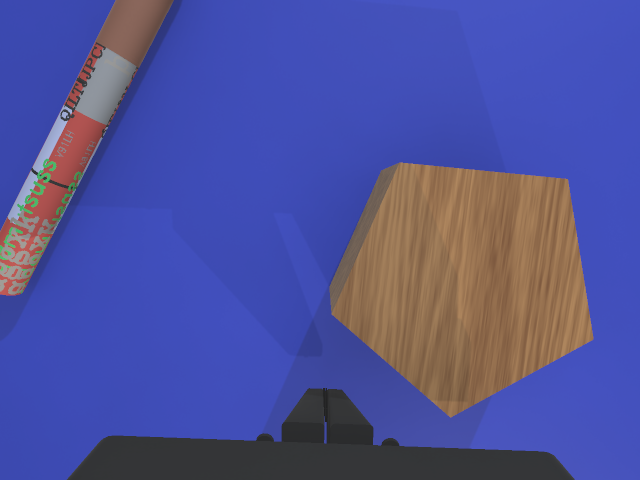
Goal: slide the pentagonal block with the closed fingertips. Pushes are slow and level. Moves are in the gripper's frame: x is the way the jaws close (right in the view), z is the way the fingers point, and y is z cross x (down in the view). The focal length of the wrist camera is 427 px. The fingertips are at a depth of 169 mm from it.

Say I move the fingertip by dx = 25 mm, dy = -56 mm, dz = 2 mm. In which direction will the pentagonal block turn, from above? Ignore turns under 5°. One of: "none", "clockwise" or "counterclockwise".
clockwise
